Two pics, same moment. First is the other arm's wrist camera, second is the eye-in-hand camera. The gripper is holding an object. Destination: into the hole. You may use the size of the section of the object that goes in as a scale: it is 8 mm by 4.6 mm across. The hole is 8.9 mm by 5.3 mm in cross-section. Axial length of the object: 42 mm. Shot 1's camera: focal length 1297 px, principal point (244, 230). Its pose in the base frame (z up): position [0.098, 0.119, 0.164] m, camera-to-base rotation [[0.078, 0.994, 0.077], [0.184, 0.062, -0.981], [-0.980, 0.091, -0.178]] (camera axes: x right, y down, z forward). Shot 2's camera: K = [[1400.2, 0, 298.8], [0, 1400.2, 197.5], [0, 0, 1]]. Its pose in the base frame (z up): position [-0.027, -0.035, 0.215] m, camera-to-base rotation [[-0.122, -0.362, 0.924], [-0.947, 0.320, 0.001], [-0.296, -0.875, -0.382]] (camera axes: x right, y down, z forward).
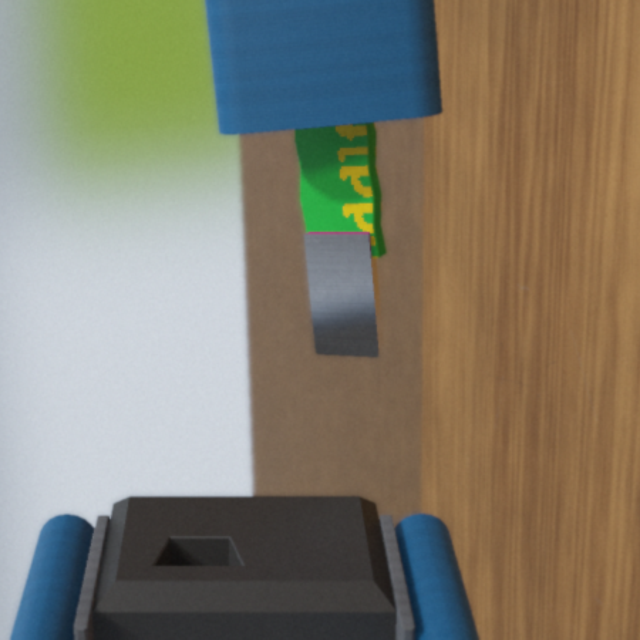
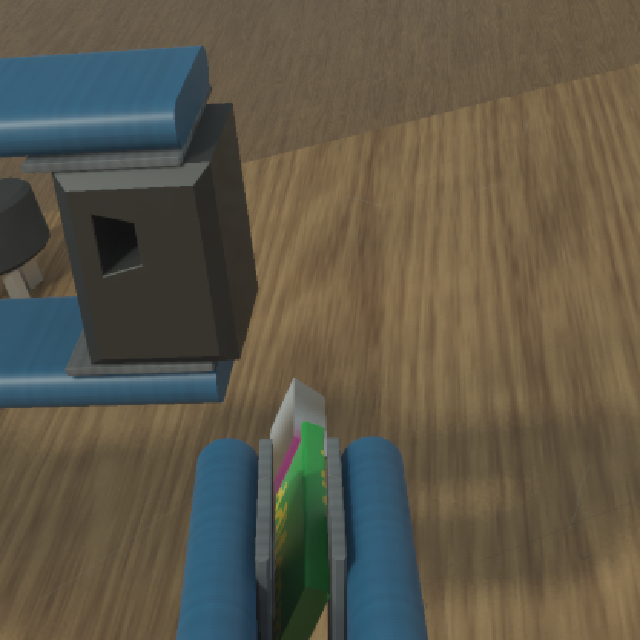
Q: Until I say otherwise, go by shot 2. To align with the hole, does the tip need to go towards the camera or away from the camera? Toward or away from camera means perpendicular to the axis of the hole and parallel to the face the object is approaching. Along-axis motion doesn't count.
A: Towards
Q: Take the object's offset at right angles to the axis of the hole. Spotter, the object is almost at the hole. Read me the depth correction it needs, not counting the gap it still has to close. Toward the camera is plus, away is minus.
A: +7 mm
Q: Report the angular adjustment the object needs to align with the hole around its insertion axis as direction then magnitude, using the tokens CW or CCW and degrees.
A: CCW 27.1
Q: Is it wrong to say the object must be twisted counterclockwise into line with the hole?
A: No
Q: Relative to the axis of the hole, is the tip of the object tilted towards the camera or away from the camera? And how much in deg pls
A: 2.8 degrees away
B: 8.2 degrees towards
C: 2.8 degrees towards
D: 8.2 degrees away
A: D
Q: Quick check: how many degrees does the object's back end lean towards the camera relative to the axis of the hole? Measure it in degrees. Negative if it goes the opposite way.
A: 8.2
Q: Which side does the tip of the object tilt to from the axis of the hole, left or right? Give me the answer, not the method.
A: Left
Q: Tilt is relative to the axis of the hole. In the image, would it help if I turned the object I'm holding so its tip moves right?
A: Yes
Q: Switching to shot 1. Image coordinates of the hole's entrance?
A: (199, 550)
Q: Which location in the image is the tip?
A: (354, 350)
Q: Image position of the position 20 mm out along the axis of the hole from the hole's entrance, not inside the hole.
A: (196, 371)
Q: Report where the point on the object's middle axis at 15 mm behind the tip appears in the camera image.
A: (343, 224)
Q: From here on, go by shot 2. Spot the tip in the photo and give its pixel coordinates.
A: (299, 408)
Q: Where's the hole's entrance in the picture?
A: (117, 245)
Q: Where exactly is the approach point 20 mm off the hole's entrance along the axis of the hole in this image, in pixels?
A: (79, 329)
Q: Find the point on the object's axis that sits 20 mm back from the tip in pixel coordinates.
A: (300, 497)
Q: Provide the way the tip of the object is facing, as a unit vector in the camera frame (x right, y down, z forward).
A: [-0.01, -0.35, 0.94]
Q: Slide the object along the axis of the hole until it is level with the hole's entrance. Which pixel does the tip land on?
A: (309, 353)
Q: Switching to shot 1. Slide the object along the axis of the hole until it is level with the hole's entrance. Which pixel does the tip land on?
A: (352, 444)
